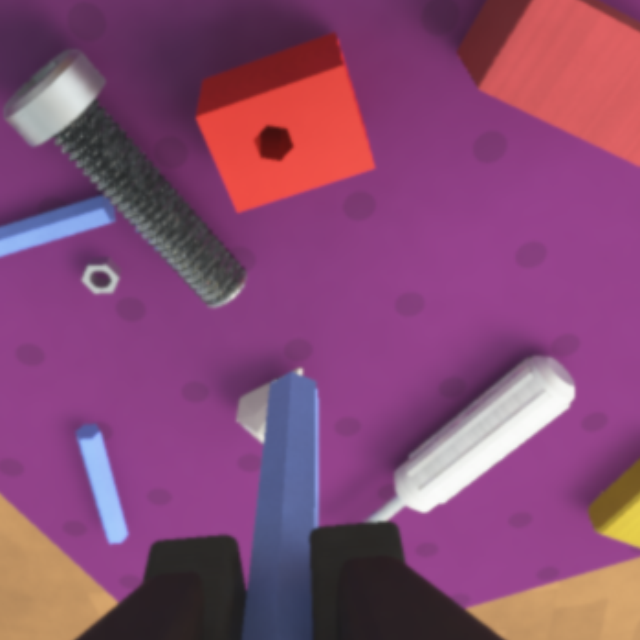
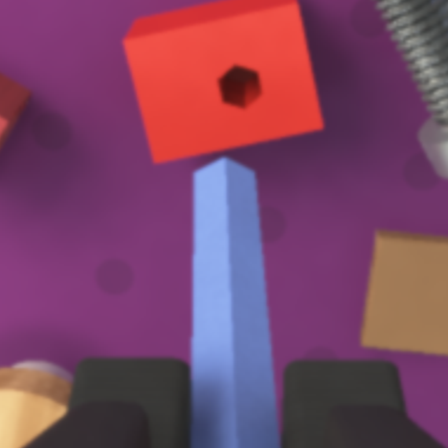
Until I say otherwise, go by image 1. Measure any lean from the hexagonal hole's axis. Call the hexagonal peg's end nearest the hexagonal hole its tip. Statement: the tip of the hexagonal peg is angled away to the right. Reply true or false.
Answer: true
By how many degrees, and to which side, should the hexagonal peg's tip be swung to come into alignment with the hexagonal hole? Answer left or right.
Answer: 3 degrees, left
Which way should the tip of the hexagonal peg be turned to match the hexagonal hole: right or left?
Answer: Left
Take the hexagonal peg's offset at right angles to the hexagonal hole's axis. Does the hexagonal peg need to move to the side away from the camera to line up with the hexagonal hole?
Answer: No
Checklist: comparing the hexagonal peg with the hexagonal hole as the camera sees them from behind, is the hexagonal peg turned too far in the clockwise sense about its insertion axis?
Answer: Yes
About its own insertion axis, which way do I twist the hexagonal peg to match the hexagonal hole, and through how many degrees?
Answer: Counterclockwise, through 13 degrees.
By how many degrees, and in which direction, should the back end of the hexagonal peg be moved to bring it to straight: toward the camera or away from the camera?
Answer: 11°, away from the camera
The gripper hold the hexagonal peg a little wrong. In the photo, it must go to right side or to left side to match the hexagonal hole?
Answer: Left side
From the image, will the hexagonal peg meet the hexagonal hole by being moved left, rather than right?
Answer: Yes
